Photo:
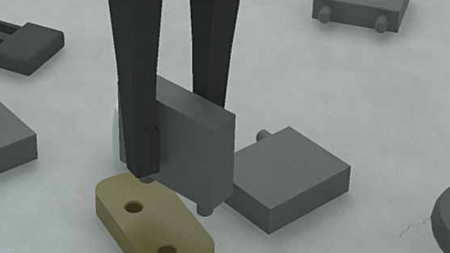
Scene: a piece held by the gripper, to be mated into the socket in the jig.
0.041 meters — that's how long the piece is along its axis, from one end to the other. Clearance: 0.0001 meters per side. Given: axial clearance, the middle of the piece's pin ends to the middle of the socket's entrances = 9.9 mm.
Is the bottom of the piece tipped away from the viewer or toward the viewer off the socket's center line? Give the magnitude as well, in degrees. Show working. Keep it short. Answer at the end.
If it were straight, the piece would be seen about 52° from end-on
It's seen about 49° from end-on
Its tail end leans 52 - 49 = 3° toward the viewer, so its bottom points away from the viewer
Final answer: Away, 3 deg

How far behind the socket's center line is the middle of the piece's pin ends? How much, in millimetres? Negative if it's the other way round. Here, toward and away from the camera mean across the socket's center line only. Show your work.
Bottom at (175, 195), socket at (150, 227)
Gap along the axis ≈ 9.9 mm
Pushed straight in, it lands at (175, 219)
Its miss has a component of 8.5 px away from the viewer
Scale that way ≈ 1.89 px/mm
Offset = 8.5 / 1.89 = 4.5 mm
Final answer: 4.5

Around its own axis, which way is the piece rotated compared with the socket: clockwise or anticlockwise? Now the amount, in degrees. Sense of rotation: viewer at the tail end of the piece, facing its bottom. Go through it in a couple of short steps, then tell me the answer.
Across its bottom, its midline runs from (140, 176) to (211, 215)
Matched to the socket, that would run from (155, 169) to (196, 223)
So it's rolled about 23° anticlockwise
Final answer: Anticlockwise, 23 deg

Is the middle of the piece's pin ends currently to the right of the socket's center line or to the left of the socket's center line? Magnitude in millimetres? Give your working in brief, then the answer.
Bottom at (175, 195), socket at (150, 227)
Gap along the axis ≈ 9.9 mm
Pushed straight in, it lands at (175, 219)
Its miss has a component of 25.0 px to the right
Scale that way ≈ 3.0 px/mm
Offset = 25.0 / 3.0 = 8.3 mm
Final answer: Right, 8.3 mm

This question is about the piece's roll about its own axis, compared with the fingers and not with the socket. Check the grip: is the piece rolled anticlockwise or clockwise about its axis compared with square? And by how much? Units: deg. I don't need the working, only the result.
Anticlockwise, 19 deg

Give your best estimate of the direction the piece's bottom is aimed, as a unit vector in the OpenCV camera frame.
[-0.06, 0.83, 0.56]

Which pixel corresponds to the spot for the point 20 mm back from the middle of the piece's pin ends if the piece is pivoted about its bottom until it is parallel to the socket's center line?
(175, 146)

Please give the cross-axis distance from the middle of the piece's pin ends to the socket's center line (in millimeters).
9.5 mm
